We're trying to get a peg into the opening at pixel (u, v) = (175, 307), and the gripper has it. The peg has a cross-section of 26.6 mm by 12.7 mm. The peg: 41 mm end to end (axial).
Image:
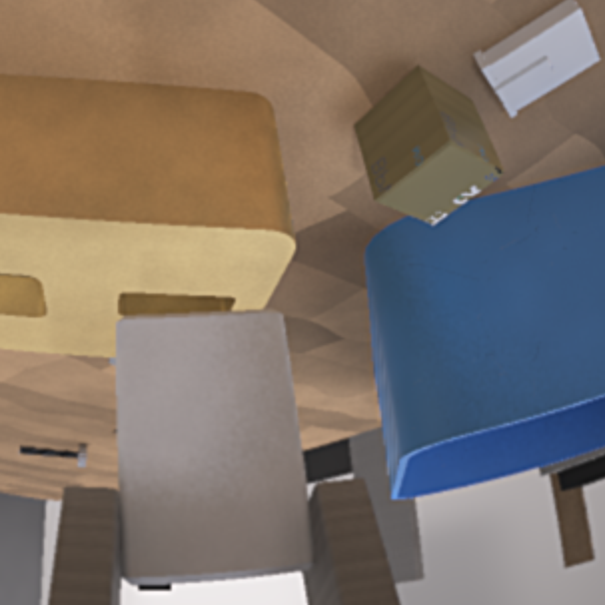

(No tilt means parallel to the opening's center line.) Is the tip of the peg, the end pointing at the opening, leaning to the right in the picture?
No
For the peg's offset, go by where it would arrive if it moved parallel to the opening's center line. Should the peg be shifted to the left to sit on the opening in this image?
Yes
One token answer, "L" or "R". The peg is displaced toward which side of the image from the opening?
R
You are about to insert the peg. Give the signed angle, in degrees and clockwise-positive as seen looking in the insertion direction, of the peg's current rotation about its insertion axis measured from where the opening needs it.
-5°
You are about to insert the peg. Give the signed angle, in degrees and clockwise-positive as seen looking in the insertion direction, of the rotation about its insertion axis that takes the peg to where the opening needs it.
+5°
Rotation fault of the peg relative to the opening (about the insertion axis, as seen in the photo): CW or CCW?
CCW
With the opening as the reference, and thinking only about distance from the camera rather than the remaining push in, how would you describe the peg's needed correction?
Further from the camera
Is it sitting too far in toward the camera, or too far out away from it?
Too far in toward the camera
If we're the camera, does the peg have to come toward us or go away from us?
away from us
